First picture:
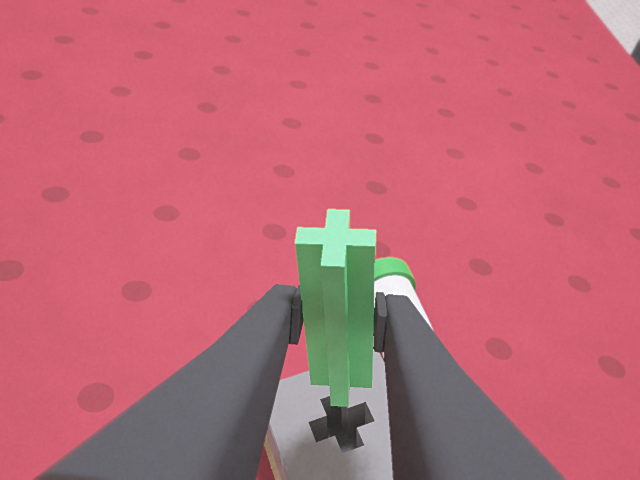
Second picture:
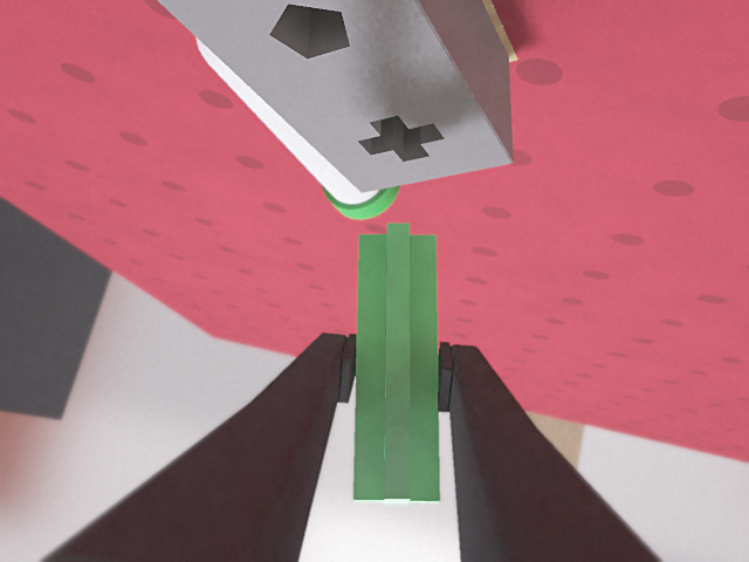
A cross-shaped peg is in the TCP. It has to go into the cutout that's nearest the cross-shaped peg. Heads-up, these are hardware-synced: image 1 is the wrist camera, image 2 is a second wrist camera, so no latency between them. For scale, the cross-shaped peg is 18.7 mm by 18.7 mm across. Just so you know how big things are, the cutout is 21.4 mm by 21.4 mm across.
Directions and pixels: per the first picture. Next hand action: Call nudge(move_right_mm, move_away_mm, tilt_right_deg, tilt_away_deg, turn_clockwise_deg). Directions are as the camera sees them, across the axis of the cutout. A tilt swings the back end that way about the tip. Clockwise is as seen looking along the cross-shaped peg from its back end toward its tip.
nudge(-0.4, 0.8, 1, 0, -26)
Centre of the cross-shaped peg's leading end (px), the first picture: x=341, y=378
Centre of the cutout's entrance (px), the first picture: x=341, y=421
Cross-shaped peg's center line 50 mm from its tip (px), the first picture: x=337, y=270
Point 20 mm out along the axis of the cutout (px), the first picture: x=340, y=391
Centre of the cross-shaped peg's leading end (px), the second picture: x=397, y=238
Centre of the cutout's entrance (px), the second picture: x=400, y=140
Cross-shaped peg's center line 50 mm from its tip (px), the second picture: x=396, y=445
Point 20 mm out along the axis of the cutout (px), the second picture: x=399, y=209
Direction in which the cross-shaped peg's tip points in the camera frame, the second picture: [0.01, -0.94, 0.34]
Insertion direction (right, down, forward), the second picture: [0.03, -0.94, 0.35]
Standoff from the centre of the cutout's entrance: 28.4 mm
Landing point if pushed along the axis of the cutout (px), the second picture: x=399, y=138
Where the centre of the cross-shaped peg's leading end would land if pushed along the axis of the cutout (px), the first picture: x=342, y=423
